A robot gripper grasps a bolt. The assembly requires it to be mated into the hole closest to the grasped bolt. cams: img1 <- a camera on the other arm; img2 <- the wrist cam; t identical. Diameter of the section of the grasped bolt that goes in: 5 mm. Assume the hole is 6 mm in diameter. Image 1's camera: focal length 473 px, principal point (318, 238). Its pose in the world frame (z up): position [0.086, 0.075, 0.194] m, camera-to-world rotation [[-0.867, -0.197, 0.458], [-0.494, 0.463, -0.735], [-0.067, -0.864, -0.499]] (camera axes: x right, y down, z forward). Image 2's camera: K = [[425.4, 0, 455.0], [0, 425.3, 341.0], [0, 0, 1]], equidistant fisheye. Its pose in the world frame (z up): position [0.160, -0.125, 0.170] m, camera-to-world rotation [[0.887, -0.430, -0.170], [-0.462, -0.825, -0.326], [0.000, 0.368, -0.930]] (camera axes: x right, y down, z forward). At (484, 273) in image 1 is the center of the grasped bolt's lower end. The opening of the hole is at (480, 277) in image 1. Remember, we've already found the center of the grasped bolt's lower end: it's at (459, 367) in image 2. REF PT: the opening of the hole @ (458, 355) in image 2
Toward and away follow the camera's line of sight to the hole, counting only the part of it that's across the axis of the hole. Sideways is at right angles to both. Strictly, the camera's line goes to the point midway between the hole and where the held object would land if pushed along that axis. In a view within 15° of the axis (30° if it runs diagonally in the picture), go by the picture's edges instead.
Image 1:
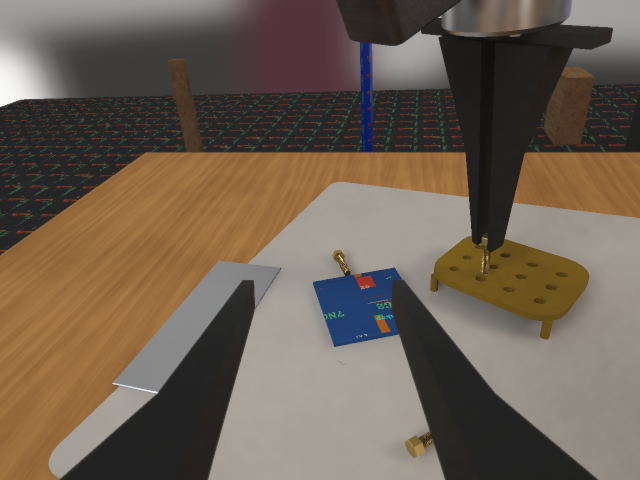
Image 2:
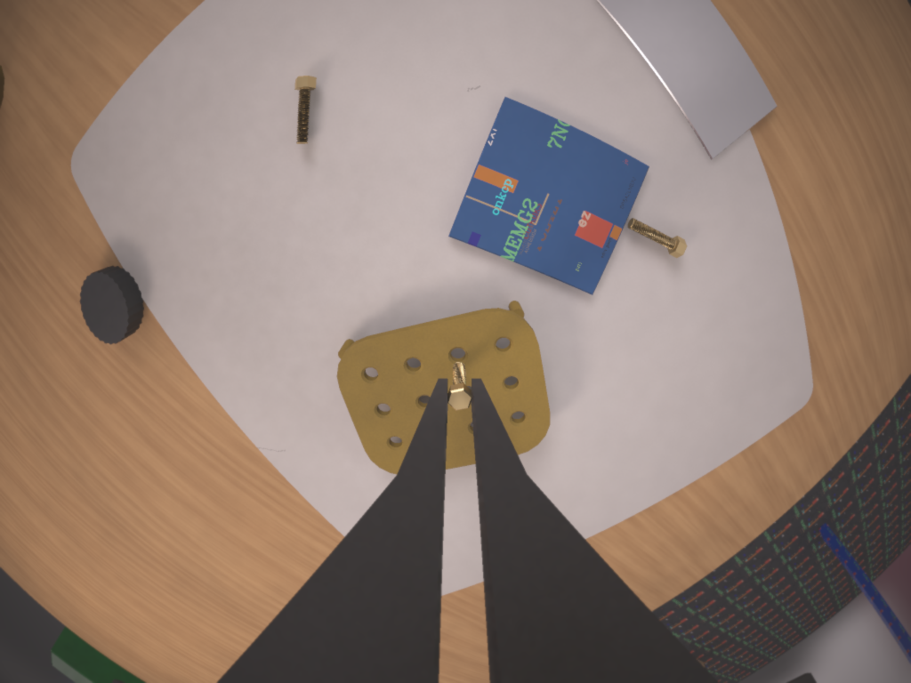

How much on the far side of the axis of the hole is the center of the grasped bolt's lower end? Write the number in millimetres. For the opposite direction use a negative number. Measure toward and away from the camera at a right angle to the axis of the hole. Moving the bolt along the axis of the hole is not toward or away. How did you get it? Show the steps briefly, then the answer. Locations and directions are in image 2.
Image 2: tip at (459, 367), hole at (458, 355)
Image 1: tip at (484, 273), hole at (480, 277)
Let g be the gap along the axis, d the offset away from image 2's camera, and s the offset to the right in image 2
s ≈ 0.3 mm
In image 2 it looks 4.4 mm out along the axis: 0.4 g + 0.92 d = 4.4
In image 1 it looks 3.2 mm out along the axis: 0.83 g + 0.45 d + 0.33 s = 3.2
Solving: g = 1.5 mm, d = 4.1 mm
So: 4.1
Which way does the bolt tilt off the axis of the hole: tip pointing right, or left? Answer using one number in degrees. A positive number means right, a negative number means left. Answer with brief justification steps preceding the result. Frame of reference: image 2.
Tip at (459, 367)
20 mm back along its center line: (459, 390)
If it were straight, that would be at (459, 391)
The difference has a component of 0.1 px right
At about 2.84 px/mm, that's 0.1 / 2.84 = 0.0 mm
Its back end leans asin(0.0 / 20) = 0° that way
So: 0
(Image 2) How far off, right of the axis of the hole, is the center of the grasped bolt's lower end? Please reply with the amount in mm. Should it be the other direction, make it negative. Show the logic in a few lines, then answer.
Tip at (459, 367), hole at (458, 355)
Gap along the axis ≈ 1.5 mm
Pushed straight in, it lands at (459, 365)
Its miss has a component of 0.7 px right
Scale that way ≈ 2.52 px/mm
Offset = 0.7 / 2.52 = 0.3 mm
So: 0.3
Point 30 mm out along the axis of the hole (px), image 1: (485, 236)
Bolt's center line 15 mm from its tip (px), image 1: (486, 253)
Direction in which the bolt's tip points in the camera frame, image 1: [0.09, 0.86, 0.51]
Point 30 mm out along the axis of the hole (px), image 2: (458, 392)
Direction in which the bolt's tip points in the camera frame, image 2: [0.00, -0.35, 0.94]
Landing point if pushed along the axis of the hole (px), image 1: (484, 275)
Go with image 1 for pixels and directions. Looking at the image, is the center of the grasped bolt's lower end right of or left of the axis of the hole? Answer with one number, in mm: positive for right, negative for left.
2.2
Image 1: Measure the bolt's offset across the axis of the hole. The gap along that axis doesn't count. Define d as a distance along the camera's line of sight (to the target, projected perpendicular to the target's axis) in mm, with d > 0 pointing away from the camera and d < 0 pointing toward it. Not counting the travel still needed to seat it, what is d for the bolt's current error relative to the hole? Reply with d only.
3.6
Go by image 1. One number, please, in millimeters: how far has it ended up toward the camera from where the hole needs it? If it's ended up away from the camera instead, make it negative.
-3.6 mm
